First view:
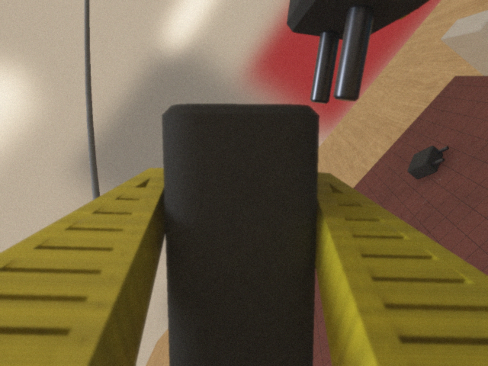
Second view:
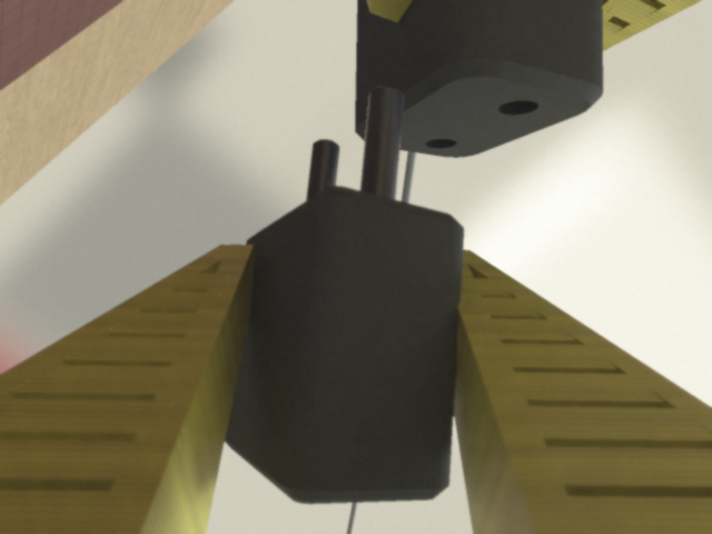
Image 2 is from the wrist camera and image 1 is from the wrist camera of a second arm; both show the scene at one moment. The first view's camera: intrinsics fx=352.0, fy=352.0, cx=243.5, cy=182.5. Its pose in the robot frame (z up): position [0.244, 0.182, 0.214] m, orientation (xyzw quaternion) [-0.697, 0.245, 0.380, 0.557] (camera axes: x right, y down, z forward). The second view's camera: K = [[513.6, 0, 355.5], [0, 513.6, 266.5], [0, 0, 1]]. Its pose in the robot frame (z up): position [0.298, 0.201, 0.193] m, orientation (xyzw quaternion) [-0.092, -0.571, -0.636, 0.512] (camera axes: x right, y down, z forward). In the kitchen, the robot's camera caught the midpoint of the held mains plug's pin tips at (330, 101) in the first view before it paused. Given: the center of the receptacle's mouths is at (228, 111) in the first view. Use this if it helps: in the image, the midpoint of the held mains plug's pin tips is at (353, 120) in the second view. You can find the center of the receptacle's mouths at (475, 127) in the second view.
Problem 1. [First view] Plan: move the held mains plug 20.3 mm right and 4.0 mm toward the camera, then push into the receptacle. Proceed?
No. That move goes the wrong way. Swing the held mains plug's tail end 8° left and 3° away from the camera, pivoting on its tip. Move the held mains plug 20.3 mm left and 4.0 mm toward the camera. Then push it straight in.
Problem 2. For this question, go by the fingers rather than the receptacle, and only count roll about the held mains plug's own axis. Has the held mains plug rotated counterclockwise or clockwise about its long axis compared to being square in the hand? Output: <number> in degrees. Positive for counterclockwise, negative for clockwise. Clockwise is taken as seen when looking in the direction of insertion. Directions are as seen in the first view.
-25
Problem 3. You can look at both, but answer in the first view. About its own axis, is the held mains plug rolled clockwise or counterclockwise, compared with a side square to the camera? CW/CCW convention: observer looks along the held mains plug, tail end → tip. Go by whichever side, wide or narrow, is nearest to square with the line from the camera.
Counterclockwise
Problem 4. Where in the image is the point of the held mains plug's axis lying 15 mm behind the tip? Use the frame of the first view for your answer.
(343, 23)
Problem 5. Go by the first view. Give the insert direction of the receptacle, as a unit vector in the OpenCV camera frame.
[0.00, 0.99, 0.13]
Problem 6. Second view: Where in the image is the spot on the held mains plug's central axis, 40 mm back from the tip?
(323, 414)
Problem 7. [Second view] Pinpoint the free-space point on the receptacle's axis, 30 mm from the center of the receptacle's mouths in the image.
(474, 320)
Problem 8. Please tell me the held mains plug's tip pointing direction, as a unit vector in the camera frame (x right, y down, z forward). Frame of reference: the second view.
[0.10, -0.98, 0.18]
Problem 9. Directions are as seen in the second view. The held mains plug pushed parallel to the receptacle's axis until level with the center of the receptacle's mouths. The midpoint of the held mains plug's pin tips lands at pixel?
(353, 106)
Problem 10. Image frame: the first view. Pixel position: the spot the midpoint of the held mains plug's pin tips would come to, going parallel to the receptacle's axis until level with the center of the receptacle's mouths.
(330, 112)
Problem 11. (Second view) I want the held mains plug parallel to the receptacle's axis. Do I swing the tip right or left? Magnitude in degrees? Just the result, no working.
Left, 4°
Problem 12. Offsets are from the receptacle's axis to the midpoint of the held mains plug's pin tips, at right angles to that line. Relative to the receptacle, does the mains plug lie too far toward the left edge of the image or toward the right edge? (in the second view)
It lies too far toward the left edge.
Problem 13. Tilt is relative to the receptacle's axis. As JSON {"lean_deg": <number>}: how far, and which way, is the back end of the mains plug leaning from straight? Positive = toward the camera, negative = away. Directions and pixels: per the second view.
{"lean_deg": 8}
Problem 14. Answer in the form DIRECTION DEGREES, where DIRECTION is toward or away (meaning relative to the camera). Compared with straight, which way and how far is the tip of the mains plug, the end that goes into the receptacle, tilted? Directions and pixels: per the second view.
away 8
